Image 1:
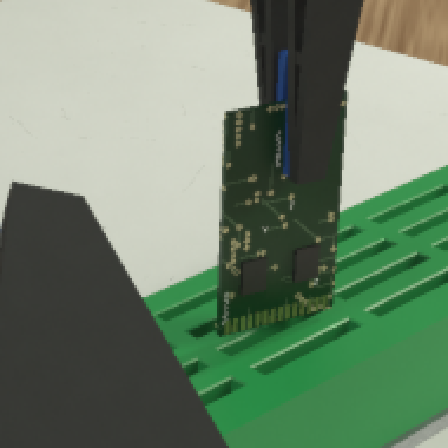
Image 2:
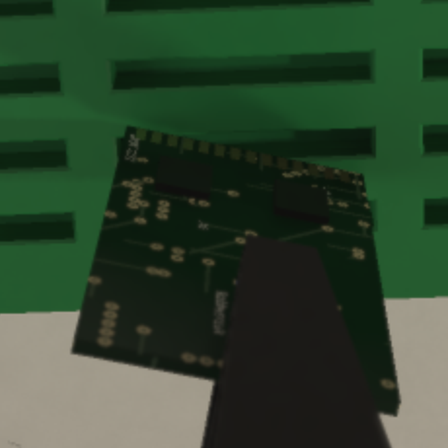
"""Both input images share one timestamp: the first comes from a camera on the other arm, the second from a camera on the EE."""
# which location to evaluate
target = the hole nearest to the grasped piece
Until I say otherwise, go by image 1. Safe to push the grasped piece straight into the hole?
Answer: Not yet. Turn the grasped piece 15° counterclockwise, as seen from its back end. Then guide it straight in.
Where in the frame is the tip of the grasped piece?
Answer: [275, 321]
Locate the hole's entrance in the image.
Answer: [273, 327]
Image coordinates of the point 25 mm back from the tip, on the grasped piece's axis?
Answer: [280, 223]
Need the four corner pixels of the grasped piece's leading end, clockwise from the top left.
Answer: [215, 334], [328, 305], [332, 308], [219, 337]
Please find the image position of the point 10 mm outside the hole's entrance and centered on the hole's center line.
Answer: [276, 289]
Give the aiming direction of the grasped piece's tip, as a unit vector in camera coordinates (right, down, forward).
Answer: [0.03, 0.92, 0.39]
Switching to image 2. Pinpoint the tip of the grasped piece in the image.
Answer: [244, 154]
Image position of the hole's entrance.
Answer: [244, 147]
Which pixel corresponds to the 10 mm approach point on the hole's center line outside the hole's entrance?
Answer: [243, 178]
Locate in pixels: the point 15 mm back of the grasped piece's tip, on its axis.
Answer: [242, 203]
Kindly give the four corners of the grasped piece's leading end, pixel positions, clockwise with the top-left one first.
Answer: [126, 124], [363, 173], [360, 184], [124, 136]
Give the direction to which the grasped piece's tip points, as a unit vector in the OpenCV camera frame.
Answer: [0.00, -0.33, 0.95]
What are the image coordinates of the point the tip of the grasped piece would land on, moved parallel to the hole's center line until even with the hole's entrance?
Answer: [244, 149]
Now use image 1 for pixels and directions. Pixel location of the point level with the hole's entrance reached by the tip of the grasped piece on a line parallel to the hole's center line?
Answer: [274, 328]
